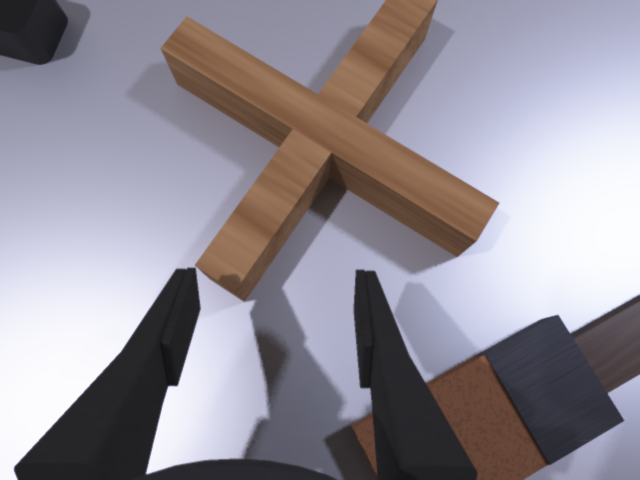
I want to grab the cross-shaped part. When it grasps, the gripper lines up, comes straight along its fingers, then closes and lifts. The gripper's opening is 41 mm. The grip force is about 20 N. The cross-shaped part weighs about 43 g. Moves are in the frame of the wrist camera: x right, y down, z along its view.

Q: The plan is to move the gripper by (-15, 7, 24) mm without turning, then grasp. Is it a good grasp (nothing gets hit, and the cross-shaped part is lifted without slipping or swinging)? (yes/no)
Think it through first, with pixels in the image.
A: Open fingertips: (168, 302) and (301, 304)
Their height above the table: 11 mm
Way in: clear.
The fingers overlap it by 3 mm from their tips.
They meet a corner or a slope.
That's too steep for friction to hold.
Answer: no

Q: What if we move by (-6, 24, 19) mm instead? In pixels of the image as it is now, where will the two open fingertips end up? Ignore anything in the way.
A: (192, 362) and (330, 363)

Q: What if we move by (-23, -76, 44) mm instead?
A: (158, 54) and (278, 56)

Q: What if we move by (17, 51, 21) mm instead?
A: (271, 450) and (407, 451)
